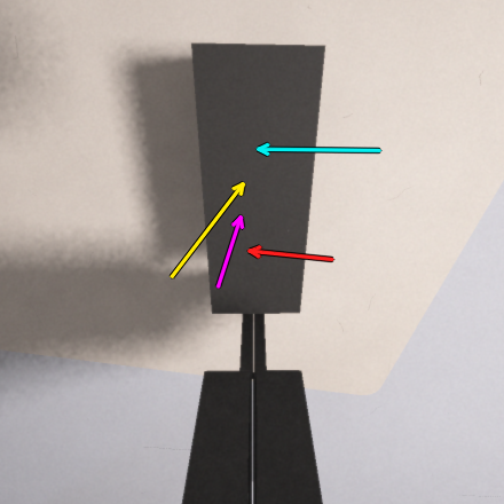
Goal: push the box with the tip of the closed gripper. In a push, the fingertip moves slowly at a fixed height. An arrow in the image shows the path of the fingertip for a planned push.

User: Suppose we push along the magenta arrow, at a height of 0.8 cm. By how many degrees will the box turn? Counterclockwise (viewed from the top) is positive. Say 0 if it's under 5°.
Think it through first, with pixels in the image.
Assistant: The push goes from [218, 286] to [240, 217].
In the image, it goes mostly up.
The center of mass is at [256, 181]. Projected to the push's height, it's at [256, 168].
The push's line passes through the center of mass.
Pushing up, through the center of mass, slides it with almost no turn.
Answer: 0
